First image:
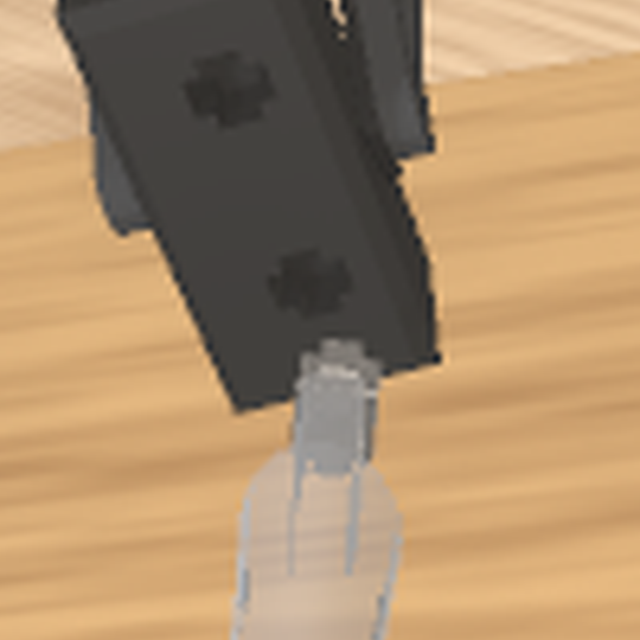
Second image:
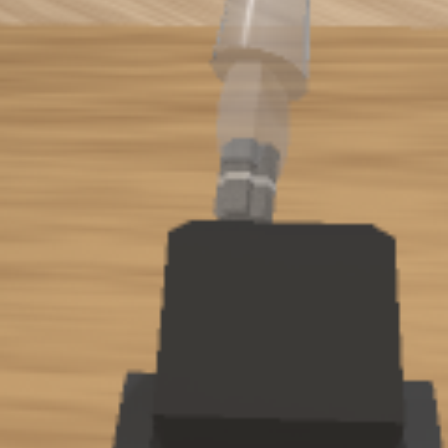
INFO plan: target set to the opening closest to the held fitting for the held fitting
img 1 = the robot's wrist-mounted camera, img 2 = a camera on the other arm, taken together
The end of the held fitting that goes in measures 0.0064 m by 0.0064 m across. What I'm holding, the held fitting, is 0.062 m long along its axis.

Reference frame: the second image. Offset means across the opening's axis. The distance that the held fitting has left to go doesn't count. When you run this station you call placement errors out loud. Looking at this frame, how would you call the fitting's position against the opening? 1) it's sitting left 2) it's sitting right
1

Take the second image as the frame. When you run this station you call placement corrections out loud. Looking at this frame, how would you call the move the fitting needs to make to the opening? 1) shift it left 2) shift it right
2

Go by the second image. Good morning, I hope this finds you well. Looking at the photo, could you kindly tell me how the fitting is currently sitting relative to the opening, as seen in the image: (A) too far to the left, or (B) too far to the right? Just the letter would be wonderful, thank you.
A

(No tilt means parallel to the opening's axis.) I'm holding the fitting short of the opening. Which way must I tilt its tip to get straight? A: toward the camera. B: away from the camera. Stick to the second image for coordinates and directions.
A

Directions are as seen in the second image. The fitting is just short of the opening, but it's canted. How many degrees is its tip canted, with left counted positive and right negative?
+5°

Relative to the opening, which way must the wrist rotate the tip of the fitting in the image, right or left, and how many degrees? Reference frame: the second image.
Right, 5 degrees
